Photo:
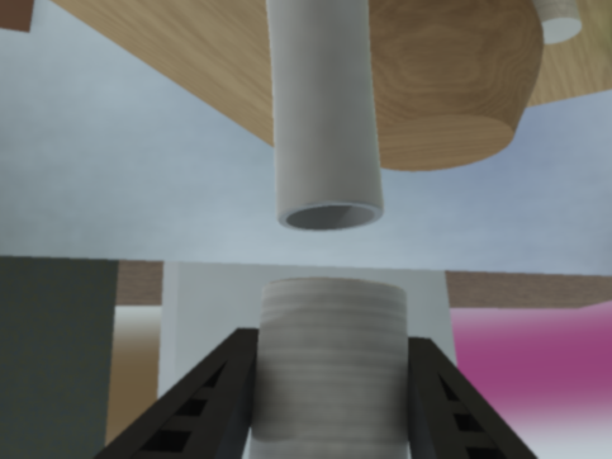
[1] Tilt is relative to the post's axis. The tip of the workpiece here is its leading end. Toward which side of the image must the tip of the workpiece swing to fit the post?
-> Left
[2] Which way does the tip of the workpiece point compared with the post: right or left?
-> Right
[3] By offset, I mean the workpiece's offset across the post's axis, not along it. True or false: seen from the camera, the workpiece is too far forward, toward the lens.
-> False
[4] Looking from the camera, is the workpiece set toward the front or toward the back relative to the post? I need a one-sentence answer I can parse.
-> It is set toward the back.
